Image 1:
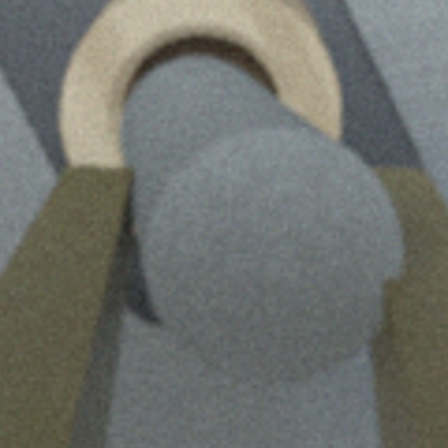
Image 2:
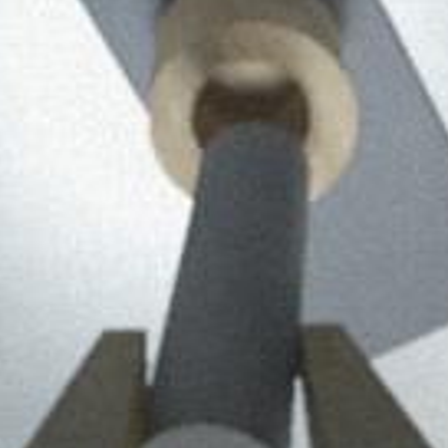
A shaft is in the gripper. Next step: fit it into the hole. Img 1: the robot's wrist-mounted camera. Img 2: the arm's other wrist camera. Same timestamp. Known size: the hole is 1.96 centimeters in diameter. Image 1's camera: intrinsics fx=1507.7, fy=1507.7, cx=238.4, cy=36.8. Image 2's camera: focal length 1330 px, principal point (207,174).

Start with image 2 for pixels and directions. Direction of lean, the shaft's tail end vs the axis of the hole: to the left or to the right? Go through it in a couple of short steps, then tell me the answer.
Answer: Leading end at (254,172)
50 mm back along its center line: (223,383)
If it were straight, that would be at (267,352)
The difference has a component of 46.1 px to the left
At about 8.72 px/mm, that's 46.1 / 8.72 = 5.3 mm
Its tail end leans asin(5.3 / 50) = 6° that way, so its leading end points to the right
Answer: Left

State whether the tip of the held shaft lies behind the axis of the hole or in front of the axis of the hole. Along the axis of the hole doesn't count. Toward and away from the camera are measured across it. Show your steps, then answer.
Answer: Leading end at (254,172), hole at (251,123)
Gap along the axis ≈ 16.4 mm
Pushed straight in, it lands at (251,130)
Its miss has a component of 7.1 px away from the viewer
Scale that way ≈ 5.82 px/mm
Offset = 7.1 / 5.82 = 1.2 mm
Answer: Behind

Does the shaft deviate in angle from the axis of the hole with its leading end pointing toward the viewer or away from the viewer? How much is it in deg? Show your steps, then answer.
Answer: Leading end at (254,172)
50 mm back along its center line: (223,383)
If it were straight, that would be at (267,352)
The difference has a component of 30.4 px away from the viewer
At about 7.43 px/mm, that's 30.4 / 7.43 = 4.1 mm
Its tail end leans asin(4.1 / 50) = 5° that way, so its leading end points toward the viewer
Answer: 5° toward
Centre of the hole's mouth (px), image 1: (201,116)
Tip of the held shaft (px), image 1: (196,134)
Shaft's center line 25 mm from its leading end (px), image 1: (216,165)
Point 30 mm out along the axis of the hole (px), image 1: (193,173)
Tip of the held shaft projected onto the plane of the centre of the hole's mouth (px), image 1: (200,106)
